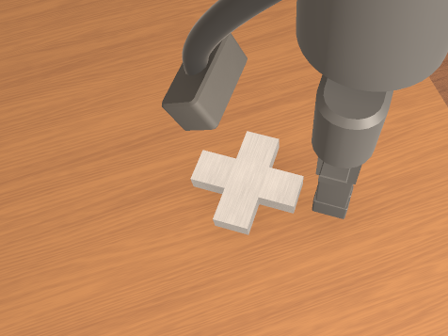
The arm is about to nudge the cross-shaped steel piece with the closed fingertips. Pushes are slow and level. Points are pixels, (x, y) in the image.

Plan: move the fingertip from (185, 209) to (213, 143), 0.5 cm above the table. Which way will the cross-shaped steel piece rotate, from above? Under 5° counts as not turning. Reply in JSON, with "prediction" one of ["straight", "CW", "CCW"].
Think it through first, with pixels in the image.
In the image, it goes mostly up.
The center of mass is at (247, 181).
The push's line passes left of the center of mass.
Pushing up, left of the center of mass, turns it clockwise.
Answer: {"prediction": "CW"}
